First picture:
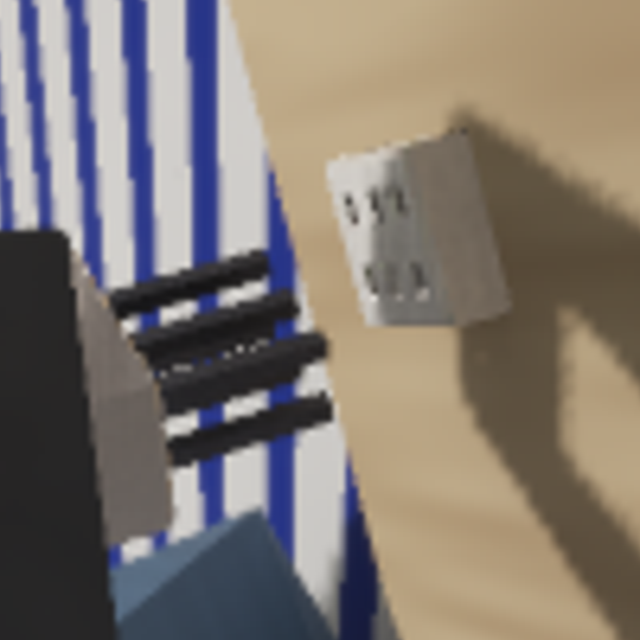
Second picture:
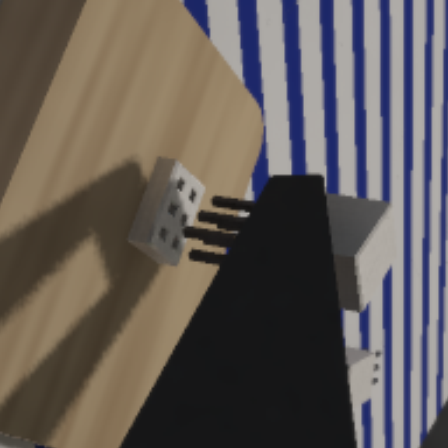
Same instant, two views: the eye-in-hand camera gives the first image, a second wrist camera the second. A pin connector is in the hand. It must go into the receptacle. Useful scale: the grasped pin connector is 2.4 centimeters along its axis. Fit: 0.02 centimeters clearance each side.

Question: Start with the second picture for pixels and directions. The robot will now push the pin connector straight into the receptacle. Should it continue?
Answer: Not yet. Turn the pin connector 33° counterclockwise, as seen from its rear end. Shift the pin connector 1.1 mm up in the image and 3.2 mm farther from the camera. Then push it straight in.
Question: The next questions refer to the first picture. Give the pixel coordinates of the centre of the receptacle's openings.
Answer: (382, 243)
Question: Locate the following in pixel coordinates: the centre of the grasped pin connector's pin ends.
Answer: (297, 333)
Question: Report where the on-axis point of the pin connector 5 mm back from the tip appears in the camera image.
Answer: (195, 363)
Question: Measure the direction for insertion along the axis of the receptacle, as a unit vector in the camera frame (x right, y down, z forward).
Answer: [0.93, -0.29, 0.25]
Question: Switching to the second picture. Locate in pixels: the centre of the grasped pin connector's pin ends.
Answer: (202, 227)
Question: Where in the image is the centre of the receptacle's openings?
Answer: (179, 214)
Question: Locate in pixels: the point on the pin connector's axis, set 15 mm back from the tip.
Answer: (309, 245)
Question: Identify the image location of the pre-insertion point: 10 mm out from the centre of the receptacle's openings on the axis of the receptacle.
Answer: (246, 226)
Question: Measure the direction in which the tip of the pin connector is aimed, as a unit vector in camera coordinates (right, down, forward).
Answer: [-0.93, -0.16, 0.32]
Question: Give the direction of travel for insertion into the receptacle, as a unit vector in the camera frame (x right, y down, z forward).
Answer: [-0.93, -0.17, 0.32]
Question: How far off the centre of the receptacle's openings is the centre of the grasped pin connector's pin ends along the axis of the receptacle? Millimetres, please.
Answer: 5.7 mm
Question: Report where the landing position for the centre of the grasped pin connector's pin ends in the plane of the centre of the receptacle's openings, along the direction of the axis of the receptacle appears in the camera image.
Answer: (163, 220)
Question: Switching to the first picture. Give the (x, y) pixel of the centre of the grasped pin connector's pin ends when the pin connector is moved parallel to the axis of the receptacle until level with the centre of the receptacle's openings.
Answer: (411, 299)
